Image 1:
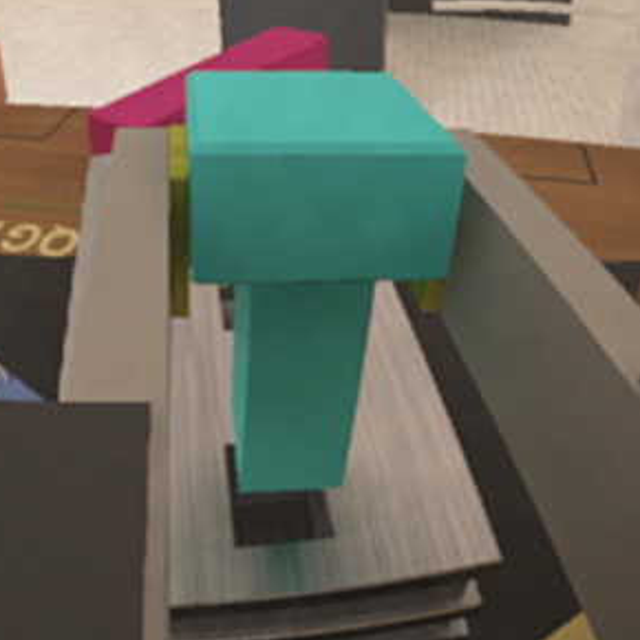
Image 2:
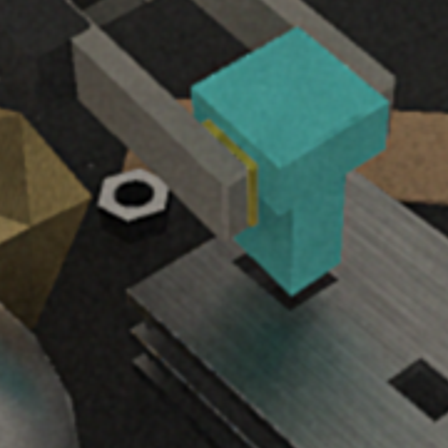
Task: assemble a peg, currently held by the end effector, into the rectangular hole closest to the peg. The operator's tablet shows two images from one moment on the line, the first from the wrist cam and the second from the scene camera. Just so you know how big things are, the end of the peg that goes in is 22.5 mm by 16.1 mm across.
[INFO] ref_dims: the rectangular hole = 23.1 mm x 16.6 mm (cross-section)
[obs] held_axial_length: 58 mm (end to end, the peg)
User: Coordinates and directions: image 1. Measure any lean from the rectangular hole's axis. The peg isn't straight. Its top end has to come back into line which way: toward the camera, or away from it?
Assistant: toward
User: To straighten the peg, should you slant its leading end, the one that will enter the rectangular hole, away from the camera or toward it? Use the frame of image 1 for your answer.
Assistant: away
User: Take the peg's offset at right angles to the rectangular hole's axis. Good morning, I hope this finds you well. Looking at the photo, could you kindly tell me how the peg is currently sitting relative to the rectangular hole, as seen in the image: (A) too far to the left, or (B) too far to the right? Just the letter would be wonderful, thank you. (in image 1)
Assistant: B
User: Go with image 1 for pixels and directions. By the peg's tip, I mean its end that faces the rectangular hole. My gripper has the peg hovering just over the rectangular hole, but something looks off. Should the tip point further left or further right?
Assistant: Further right.
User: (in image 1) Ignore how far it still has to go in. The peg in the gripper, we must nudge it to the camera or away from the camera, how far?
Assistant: To the camera, 2.7 mm.
